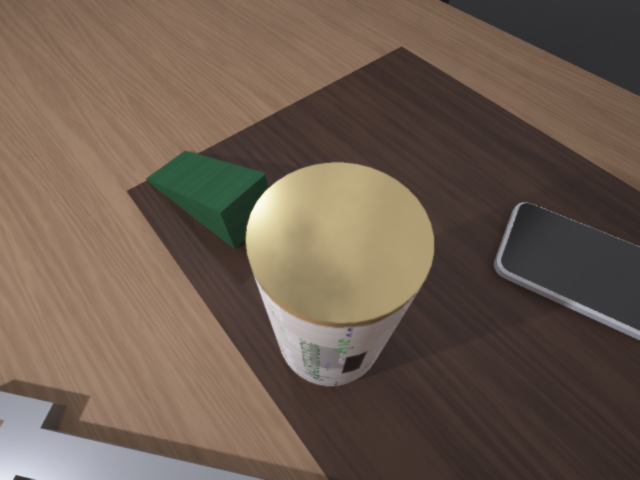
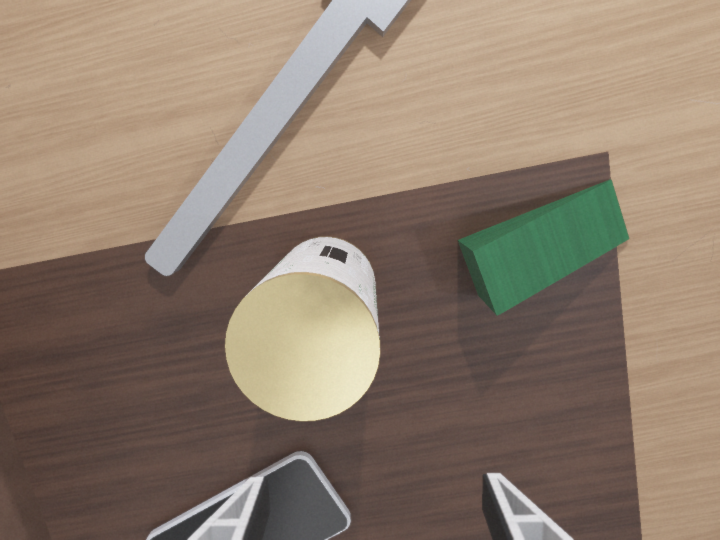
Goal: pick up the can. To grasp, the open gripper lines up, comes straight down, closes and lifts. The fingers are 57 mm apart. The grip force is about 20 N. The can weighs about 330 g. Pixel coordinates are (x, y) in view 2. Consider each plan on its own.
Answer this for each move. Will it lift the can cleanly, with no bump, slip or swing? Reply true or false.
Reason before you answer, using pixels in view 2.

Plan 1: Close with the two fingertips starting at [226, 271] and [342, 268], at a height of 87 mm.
Way in: a finger hits the can at [341, 285].
Answer: false

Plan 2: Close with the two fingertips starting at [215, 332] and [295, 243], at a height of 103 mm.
Way in: clear.
The fingers overlap it by 19 mm from their tips.
They meet a corner or a slope.
That's too steep for friction to hold.
Answer: false
